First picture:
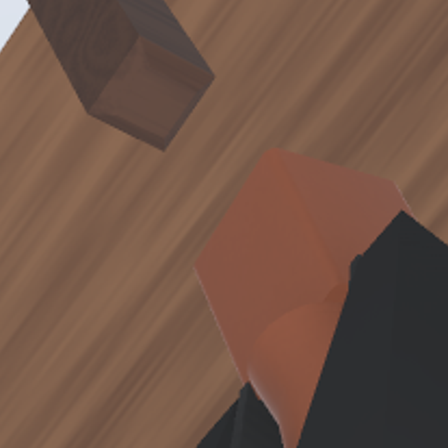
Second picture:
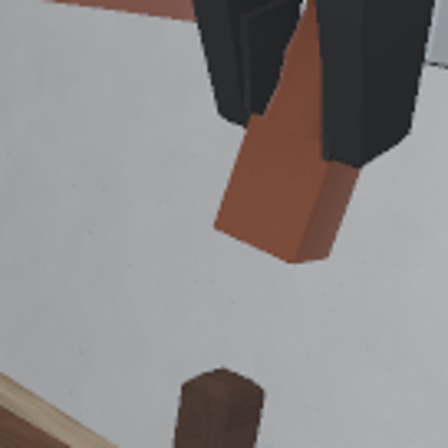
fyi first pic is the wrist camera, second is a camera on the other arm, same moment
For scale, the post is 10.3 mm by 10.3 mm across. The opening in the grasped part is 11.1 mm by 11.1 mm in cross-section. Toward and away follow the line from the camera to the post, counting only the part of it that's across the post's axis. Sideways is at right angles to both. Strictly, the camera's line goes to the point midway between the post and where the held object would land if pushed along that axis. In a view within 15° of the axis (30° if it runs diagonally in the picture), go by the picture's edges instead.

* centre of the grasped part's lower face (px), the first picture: [295, 225]
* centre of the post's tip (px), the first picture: [157, 103]
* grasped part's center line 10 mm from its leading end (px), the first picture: [327, 290]
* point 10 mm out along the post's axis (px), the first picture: [183, 146]
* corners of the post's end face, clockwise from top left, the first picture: [149, 66], [196, 91], [164, 138], [116, 114]
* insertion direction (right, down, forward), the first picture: [-0.39, -0.47, 0.79]
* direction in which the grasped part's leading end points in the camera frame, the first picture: [-0.37, -0.61, 0.71]
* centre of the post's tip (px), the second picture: [226, 376]
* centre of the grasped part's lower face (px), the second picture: [271, 243]
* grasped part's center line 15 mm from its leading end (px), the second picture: [300, 161]
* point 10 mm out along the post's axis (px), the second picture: [236, 320]
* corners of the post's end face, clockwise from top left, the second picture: [200, 373], [223, 367], [252, 379], [229, 386]
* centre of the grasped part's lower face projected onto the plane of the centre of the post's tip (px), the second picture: [249, 364]
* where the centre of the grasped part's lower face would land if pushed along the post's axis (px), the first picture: [229, 125]

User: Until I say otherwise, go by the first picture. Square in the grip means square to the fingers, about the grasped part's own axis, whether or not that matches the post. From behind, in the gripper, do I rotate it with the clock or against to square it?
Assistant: with

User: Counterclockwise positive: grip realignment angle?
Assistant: -11.4°

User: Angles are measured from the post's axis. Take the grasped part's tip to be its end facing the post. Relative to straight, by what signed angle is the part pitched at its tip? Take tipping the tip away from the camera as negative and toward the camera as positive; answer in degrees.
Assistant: +8.1°

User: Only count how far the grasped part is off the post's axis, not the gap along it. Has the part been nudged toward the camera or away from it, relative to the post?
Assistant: Away from it

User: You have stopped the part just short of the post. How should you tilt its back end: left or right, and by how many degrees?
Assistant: Right, 4.8°

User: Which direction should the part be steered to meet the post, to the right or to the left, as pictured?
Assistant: It should be steered to the left.

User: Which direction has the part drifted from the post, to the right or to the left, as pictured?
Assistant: It has drifted to the right.

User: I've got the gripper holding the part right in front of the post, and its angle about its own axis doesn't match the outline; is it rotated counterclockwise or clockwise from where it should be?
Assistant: It's rotated 8.9° counterclockwise from where it should be.

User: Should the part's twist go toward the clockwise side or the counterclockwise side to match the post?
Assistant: clockwise
